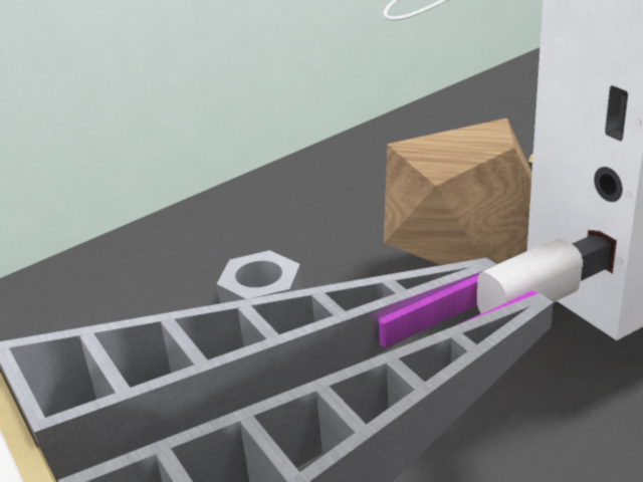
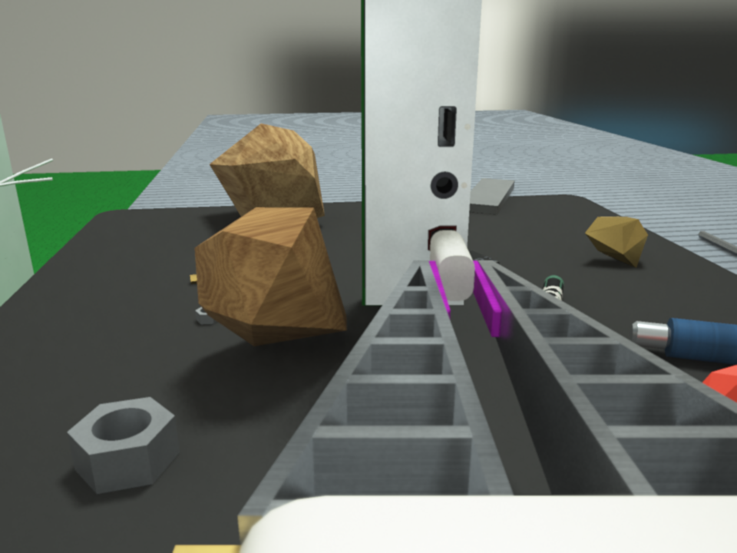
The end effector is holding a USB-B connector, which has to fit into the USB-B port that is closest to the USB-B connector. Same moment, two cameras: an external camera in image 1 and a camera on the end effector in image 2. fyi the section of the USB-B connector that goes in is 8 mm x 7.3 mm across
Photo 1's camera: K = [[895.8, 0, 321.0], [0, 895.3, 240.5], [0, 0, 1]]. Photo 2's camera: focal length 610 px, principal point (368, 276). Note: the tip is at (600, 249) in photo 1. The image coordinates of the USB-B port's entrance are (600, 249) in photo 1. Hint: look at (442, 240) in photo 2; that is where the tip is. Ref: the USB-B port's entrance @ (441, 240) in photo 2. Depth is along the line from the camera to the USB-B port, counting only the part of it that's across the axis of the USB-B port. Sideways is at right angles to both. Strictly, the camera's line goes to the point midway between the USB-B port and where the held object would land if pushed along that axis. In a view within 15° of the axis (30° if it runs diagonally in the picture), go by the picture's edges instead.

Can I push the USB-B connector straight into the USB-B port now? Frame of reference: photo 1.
Yes. It's lined up and straight, so guide it straight in.
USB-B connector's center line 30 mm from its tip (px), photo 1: (514, 289)
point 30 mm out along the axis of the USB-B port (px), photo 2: (452, 269)
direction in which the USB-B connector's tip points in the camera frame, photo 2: [0.00, -0.36, 0.93]
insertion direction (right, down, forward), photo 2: [0.00, -0.36, 0.93]
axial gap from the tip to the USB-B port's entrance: 0.2 mm
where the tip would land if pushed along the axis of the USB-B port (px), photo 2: (442, 239)
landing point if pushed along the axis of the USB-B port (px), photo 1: (600, 249)

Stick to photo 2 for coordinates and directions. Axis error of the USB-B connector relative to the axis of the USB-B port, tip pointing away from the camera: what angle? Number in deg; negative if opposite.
0
